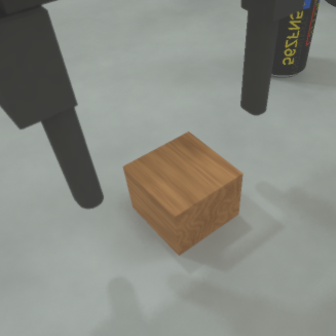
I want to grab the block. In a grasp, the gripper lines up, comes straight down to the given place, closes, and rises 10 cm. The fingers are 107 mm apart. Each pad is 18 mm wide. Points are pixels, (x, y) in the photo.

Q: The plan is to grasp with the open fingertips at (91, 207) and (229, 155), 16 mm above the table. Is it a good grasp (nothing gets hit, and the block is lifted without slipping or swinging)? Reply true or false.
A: true
